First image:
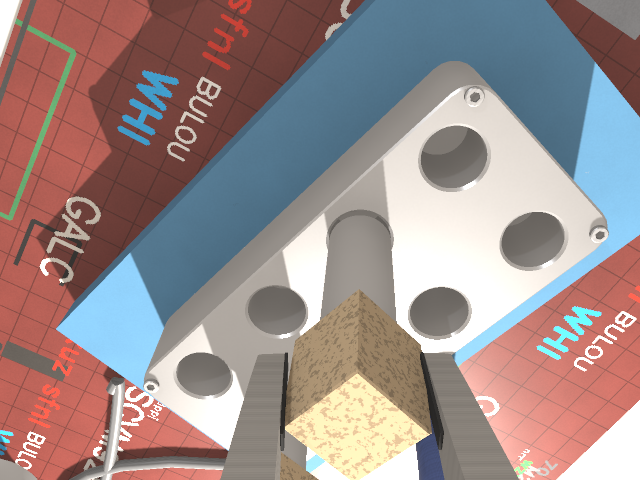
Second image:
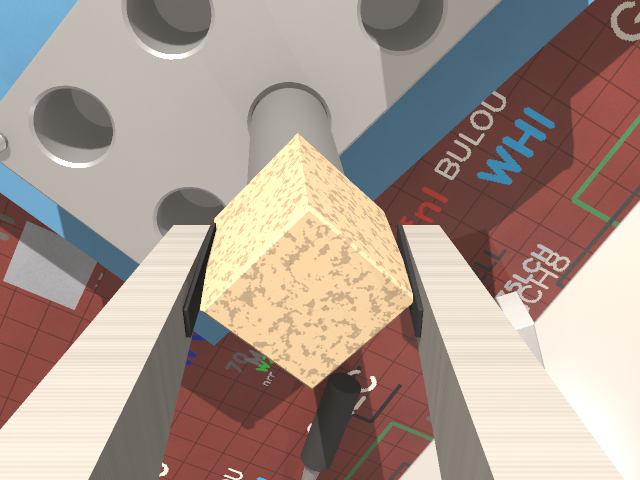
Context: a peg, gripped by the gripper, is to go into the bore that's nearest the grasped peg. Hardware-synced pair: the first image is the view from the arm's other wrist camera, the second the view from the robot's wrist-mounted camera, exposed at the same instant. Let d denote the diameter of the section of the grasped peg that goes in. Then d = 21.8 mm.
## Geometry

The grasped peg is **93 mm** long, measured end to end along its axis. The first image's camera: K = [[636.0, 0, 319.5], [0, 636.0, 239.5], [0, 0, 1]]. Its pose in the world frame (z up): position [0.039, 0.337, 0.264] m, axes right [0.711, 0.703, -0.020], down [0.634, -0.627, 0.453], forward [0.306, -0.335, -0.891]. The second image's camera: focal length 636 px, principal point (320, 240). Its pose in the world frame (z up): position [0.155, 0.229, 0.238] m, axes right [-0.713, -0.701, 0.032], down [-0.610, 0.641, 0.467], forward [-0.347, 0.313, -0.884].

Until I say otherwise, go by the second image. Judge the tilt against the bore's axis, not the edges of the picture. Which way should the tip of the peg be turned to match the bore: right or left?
Right
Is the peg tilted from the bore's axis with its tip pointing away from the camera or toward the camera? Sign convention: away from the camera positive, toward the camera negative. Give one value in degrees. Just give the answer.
0
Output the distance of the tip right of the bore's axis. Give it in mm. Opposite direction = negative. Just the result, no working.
0
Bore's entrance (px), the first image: (359, 240)
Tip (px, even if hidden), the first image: (360, 241)
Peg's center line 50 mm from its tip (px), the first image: (358, 321)
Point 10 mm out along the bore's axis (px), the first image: (360, 253)
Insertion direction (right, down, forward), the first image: [0.02, -0.45, 0.89]
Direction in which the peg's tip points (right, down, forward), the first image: [0.07, -0.46, 0.89]
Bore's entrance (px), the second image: (289, 124)
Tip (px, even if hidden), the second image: (289, 124)
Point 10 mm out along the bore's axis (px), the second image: (289, 135)
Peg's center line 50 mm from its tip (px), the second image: (297, 195)
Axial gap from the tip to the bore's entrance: 1 mm
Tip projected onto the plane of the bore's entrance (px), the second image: (289, 124)
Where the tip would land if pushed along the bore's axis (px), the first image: (359, 240)
